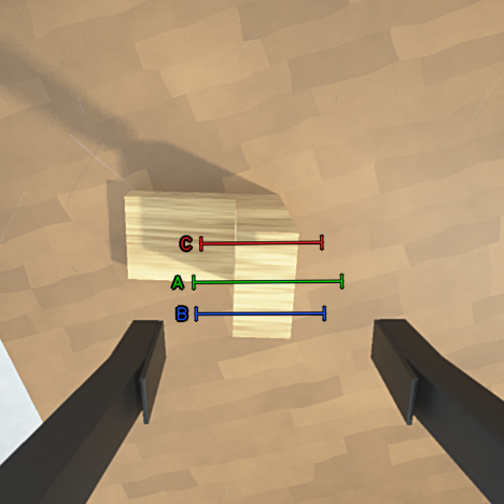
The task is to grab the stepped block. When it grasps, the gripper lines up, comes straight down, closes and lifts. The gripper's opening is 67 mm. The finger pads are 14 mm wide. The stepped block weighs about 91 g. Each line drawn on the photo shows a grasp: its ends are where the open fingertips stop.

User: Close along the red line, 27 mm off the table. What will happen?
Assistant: It's held firmly, and lifts cleanly.
